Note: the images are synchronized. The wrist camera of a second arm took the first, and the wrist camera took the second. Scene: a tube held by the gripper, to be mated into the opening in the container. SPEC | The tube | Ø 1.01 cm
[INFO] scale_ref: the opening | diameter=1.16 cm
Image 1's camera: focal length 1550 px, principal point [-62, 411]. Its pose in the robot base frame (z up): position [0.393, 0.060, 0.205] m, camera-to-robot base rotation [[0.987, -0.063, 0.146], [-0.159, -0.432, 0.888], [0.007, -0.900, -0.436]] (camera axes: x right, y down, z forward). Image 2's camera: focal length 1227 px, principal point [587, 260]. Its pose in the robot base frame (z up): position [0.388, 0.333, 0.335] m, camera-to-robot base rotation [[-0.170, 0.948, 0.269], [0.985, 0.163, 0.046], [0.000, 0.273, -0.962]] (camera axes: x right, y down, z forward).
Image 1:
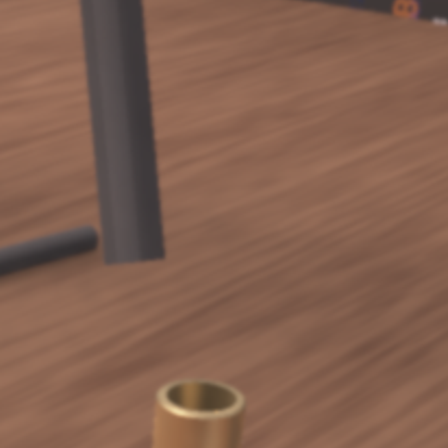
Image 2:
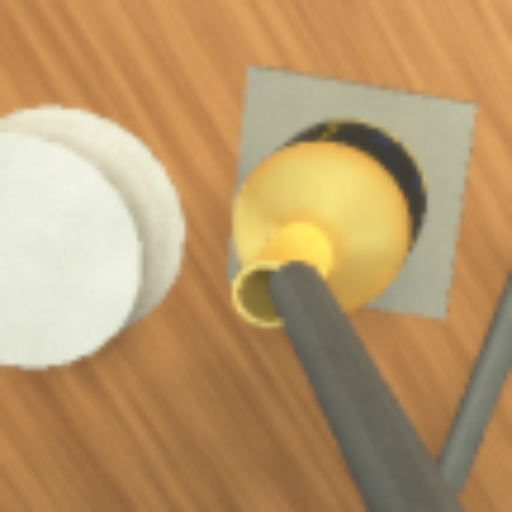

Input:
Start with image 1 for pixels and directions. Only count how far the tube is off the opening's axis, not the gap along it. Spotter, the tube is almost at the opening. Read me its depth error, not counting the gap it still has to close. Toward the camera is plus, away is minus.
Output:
-6 mm

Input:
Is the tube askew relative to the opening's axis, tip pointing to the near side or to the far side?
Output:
Near side

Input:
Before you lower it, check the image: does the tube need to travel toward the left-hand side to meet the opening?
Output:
No

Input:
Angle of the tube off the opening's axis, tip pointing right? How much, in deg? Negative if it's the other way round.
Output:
9

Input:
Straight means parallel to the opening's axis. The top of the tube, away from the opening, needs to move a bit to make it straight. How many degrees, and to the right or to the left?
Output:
9° to the right
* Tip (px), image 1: [134, 262]
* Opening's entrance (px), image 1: [201, 396]
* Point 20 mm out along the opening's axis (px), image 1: [211, 283]
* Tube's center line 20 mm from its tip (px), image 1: [123, 139]
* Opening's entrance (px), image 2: [266, 295]
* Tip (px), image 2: [295, 286]
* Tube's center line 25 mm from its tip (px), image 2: [317, 327]
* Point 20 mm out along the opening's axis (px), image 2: [239, 326]
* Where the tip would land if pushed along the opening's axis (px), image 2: [319, 256]
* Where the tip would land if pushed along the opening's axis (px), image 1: [127, 376]
